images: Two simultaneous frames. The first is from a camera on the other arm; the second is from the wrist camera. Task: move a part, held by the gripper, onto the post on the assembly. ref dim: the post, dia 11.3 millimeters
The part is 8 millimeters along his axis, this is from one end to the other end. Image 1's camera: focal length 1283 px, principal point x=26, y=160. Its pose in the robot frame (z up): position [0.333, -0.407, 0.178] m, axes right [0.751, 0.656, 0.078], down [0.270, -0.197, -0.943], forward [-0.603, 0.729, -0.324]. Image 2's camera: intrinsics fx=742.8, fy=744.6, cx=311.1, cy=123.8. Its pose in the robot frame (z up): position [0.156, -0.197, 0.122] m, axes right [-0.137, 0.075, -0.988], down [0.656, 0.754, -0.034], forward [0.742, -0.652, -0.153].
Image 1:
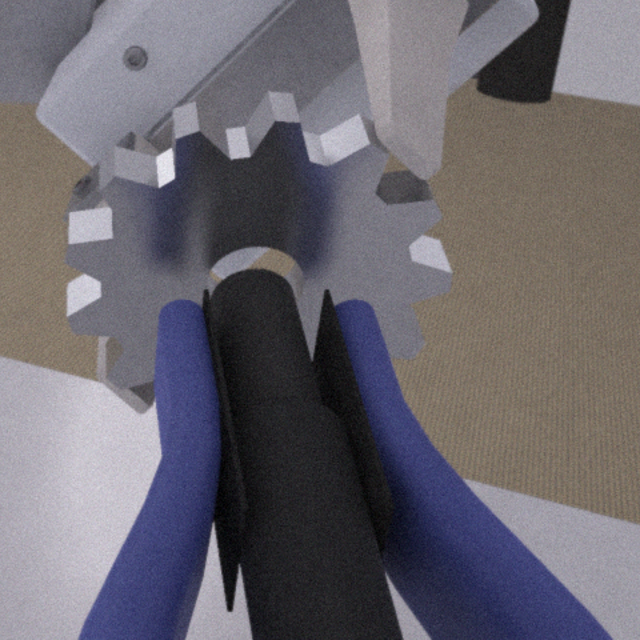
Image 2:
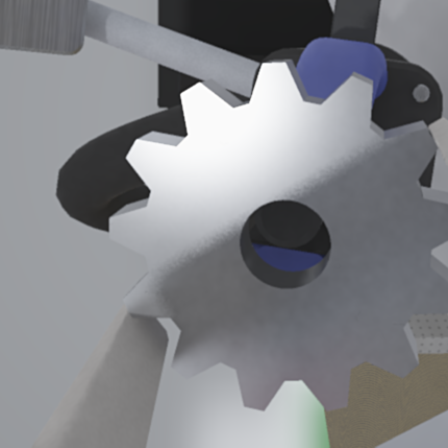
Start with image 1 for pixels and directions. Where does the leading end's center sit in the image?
x=254, y=286
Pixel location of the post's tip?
x=250, y=294
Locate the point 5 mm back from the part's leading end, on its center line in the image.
x=251, y=264
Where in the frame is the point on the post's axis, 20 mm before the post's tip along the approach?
x=231, y=206
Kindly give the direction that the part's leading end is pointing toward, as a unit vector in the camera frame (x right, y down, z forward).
[-0.04, 0.54, -0.84]
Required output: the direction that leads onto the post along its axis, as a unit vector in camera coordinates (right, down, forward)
[0.00, 0.56, -0.83]
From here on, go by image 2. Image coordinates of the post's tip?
x=286, y=216
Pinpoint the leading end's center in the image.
x=291, y=229
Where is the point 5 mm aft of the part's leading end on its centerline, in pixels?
x=287, y=239
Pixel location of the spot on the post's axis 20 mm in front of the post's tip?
x=264, y=249
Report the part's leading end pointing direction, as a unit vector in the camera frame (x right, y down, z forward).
[0.09, -0.15, 0.98]
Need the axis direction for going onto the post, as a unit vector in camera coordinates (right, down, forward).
[0.12, -0.10, 0.99]
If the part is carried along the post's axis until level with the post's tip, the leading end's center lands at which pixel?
x=294, y=224
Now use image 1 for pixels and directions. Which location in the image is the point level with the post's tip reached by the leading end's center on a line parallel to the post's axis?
x=258, y=302
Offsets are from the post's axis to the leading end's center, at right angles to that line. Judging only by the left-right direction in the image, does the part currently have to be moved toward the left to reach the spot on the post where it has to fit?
Yes
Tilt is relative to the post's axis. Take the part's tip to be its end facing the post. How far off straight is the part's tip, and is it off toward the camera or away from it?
2°, toward the camera
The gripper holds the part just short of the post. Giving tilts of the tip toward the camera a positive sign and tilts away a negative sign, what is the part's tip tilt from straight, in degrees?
+2°
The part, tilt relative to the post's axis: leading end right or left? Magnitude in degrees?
left, 2°
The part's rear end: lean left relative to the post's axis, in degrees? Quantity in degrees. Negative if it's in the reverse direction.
-2
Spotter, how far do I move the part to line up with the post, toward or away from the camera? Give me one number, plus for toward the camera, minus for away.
+2 mm
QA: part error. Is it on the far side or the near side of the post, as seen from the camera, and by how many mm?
Far side, 2 mm
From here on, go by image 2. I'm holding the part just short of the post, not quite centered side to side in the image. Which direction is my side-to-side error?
Rightward.
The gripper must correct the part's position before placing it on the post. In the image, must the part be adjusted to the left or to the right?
To the left
